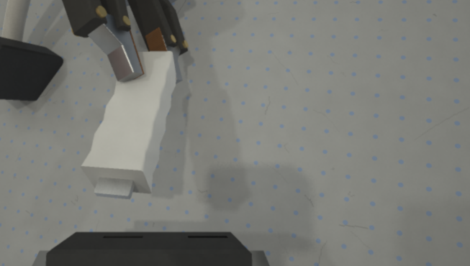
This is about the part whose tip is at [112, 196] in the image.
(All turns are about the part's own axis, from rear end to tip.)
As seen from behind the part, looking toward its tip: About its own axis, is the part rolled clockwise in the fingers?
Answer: No
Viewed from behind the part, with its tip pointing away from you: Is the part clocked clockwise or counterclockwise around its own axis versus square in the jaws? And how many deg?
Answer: 26° counterclockwise
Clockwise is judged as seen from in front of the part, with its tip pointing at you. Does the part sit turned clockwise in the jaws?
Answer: Yes
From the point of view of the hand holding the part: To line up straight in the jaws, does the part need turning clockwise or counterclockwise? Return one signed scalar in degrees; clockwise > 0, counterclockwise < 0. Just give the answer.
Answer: 26
